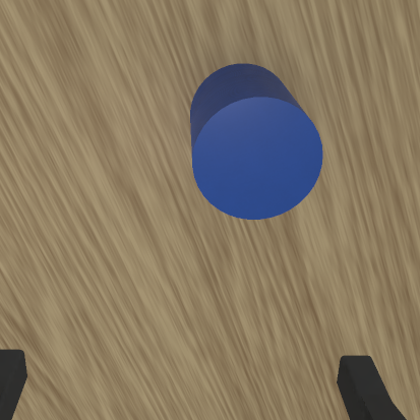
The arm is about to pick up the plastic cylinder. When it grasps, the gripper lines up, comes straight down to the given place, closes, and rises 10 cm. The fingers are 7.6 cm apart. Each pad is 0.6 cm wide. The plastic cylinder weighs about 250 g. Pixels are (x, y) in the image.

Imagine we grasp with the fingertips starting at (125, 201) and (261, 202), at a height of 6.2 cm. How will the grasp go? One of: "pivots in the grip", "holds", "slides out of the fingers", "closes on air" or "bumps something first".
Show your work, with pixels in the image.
Way in: a finger hits the plastic cylinder at (270, 215).
Answer: bumps something first
